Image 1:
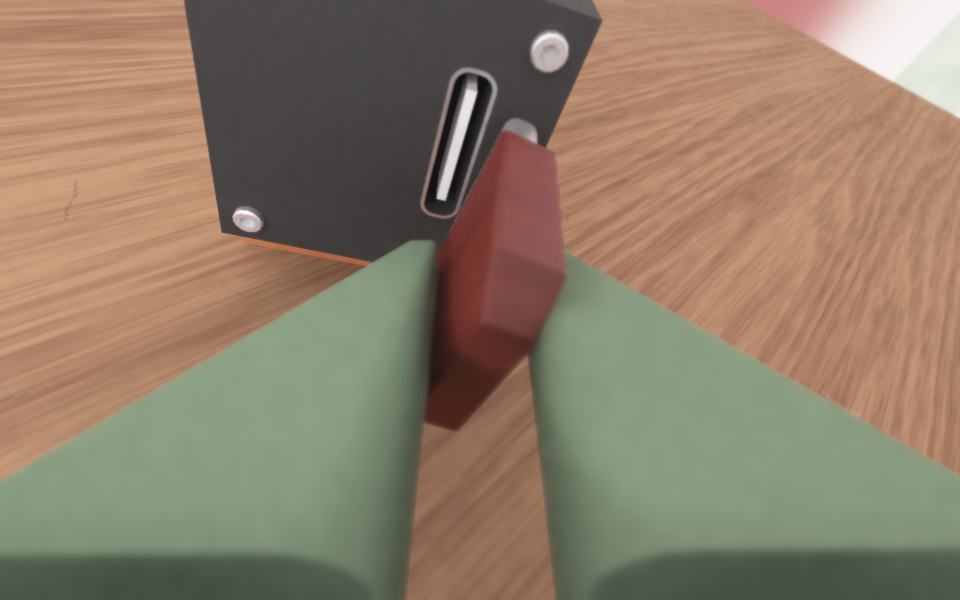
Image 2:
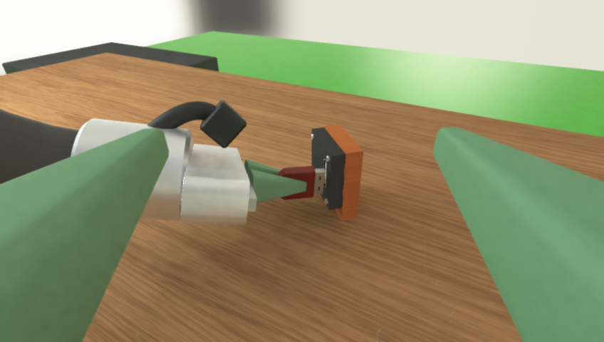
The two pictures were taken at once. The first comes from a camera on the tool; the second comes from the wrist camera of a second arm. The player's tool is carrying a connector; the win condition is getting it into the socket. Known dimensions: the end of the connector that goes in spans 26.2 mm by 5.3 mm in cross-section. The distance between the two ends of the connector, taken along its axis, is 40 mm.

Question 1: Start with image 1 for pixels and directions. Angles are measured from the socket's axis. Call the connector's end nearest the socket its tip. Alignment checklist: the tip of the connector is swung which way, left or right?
right

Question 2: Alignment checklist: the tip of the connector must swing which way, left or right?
left

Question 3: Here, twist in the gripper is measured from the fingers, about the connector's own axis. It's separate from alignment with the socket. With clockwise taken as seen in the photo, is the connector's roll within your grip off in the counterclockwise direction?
No

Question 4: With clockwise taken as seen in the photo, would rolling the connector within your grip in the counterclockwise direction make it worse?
No

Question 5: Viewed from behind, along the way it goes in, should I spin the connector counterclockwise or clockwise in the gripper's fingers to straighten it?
counterclockwise

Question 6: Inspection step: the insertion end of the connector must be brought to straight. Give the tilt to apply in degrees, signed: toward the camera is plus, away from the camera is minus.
3°

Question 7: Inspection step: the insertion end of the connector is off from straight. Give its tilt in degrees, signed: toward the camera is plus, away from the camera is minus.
-3°

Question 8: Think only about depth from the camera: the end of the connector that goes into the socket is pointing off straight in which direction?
Away from the camera

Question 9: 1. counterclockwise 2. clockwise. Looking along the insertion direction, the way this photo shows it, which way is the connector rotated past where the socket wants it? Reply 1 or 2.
2

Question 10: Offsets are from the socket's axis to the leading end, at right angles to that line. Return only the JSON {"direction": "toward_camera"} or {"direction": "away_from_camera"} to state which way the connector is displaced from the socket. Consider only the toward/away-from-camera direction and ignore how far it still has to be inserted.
{"direction": "away_from_camera"}

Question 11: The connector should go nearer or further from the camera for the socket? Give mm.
Nearer, 4.6 mm.

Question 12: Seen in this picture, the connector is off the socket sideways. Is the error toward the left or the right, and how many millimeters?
Toward the right, 5.8 mm

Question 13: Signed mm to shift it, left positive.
5.8 mm

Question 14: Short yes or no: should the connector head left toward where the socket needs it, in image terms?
Yes
